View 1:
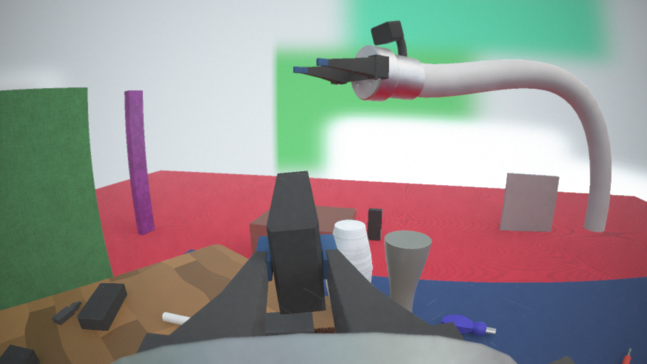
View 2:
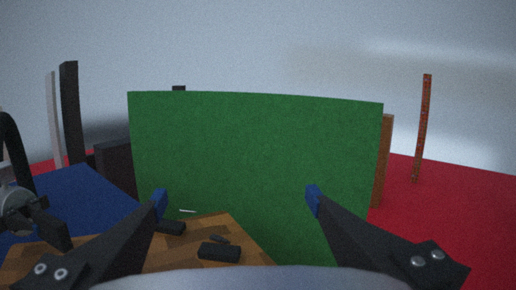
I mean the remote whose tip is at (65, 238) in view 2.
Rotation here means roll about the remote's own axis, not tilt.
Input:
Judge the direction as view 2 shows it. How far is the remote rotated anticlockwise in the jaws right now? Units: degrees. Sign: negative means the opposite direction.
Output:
-4
